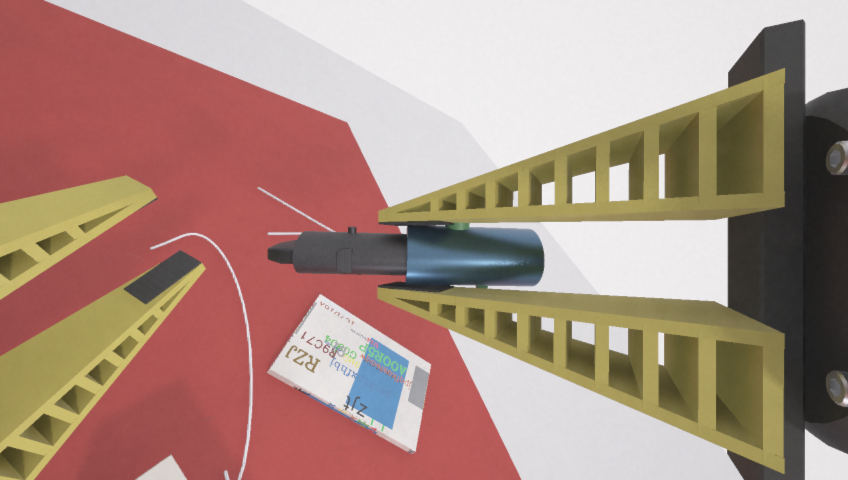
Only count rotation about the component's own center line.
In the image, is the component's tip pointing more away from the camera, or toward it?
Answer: Away
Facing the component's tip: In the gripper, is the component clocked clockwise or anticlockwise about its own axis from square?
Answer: Clockwise
